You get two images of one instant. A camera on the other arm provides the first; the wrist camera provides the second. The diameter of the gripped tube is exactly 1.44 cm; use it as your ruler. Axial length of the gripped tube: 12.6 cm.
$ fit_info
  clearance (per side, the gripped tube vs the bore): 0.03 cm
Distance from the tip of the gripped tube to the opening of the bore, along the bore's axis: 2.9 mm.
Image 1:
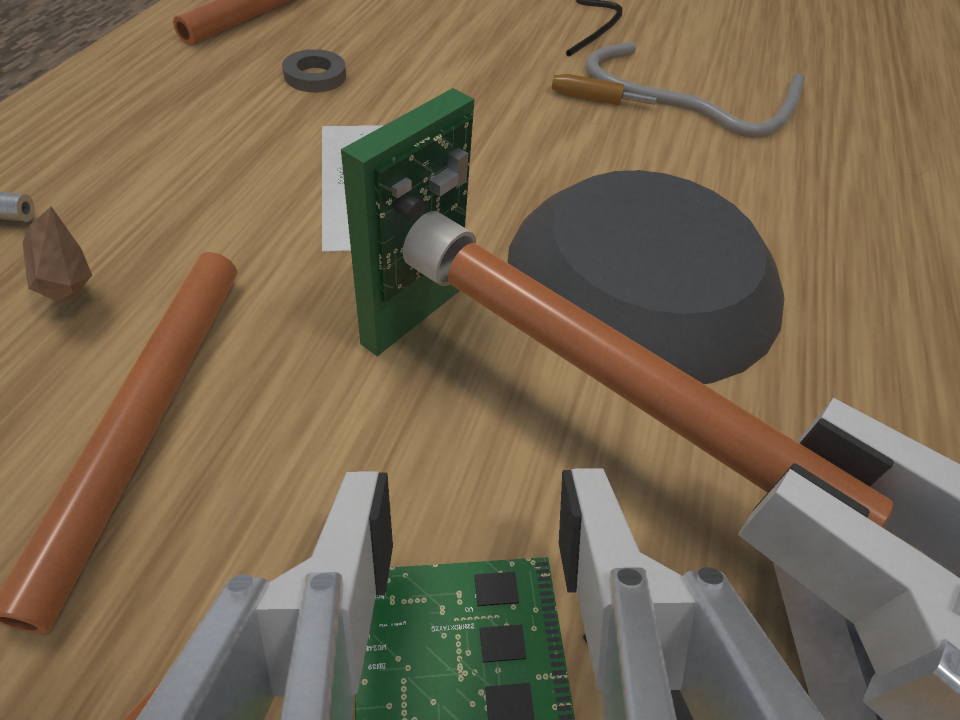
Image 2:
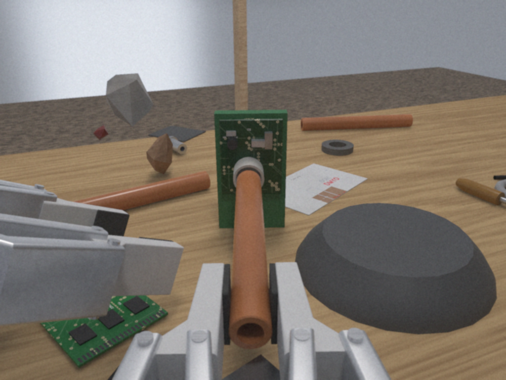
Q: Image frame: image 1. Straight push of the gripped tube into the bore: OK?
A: Yes. It's lined up and straight, so guide it straight in.
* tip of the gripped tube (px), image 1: (463, 264)
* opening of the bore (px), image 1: (456, 259)
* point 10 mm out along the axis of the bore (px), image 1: (481, 275)
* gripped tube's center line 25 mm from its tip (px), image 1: (529, 306)
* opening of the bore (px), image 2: (248, 179)
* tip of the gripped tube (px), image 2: (248, 181)
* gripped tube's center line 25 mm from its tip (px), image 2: (248, 200)
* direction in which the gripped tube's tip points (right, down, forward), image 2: [-0.01, -0.41, 0.91]
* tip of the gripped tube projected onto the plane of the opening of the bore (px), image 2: (248, 179)
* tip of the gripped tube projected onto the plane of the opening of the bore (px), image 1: (456, 259)
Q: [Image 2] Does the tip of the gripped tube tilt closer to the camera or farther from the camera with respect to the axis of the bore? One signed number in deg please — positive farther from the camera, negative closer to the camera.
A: 0
